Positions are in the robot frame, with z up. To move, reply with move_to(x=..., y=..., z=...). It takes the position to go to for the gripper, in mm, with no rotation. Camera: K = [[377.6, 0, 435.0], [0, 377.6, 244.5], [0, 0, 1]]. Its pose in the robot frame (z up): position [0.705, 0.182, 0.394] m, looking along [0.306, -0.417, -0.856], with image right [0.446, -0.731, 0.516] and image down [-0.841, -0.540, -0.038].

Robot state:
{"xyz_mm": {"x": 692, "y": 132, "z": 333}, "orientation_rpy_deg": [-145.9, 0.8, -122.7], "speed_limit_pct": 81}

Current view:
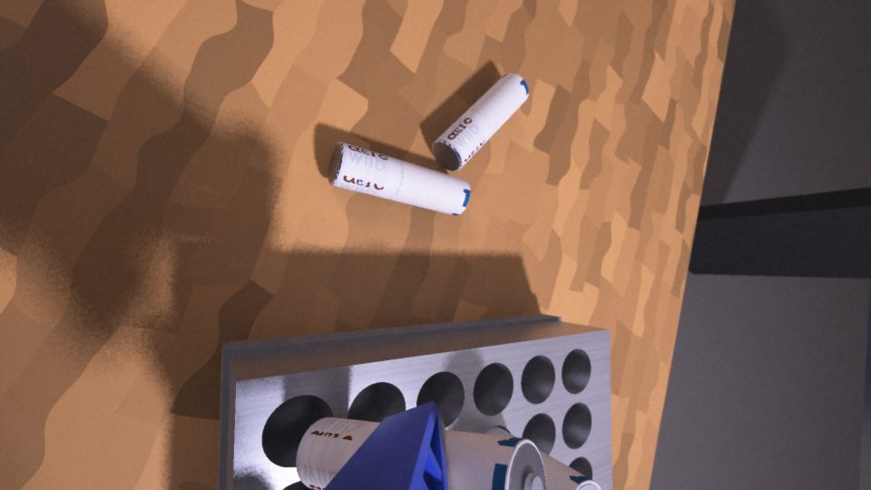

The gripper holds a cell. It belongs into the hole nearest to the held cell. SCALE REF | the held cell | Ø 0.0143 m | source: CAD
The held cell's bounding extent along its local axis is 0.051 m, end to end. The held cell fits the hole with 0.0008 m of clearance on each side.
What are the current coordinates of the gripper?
{"x": 692, "y": 132, "z": 333}
